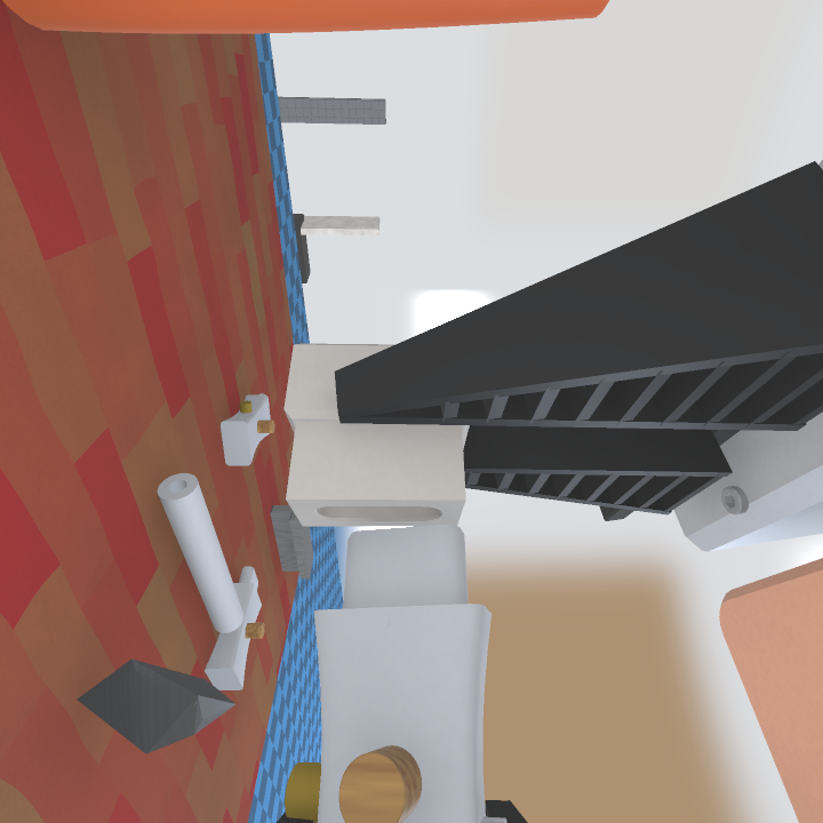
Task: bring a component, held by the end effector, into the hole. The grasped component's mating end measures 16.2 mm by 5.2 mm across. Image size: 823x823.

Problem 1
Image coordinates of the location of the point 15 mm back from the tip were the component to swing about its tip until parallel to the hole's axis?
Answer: (404, 655)
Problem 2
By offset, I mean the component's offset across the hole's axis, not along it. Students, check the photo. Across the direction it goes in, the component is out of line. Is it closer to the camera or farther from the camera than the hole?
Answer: Farther
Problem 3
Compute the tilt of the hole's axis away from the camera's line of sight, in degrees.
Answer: 72
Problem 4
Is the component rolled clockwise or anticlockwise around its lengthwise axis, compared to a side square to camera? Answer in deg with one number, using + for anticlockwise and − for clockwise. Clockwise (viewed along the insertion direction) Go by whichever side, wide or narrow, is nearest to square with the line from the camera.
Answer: 15
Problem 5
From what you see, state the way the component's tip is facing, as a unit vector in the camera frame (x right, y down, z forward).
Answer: [0.00, -0.87, 0.50]
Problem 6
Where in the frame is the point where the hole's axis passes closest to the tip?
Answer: (377, 530)
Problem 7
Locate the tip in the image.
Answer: (405, 532)
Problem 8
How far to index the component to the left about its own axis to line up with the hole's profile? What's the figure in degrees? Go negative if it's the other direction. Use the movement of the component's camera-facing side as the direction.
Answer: -15
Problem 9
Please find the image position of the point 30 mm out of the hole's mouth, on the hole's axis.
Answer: (368, 790)
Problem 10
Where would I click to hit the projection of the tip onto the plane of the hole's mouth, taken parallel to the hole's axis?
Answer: (405, 516)
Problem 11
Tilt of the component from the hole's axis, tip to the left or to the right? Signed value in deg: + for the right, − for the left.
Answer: 0
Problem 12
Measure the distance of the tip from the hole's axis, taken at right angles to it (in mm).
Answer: 3.9
